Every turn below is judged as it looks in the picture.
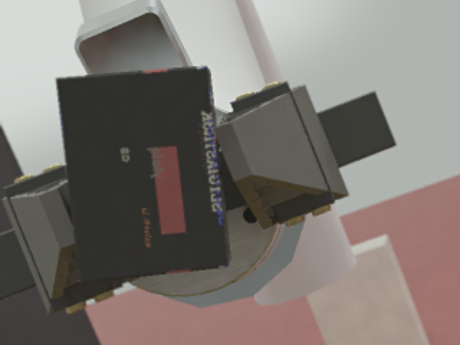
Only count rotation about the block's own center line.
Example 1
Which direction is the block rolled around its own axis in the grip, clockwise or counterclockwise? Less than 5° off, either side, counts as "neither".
Clockwise

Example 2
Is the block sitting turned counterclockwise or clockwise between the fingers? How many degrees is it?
Clockwise, 16°

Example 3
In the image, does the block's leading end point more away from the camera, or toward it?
Toward
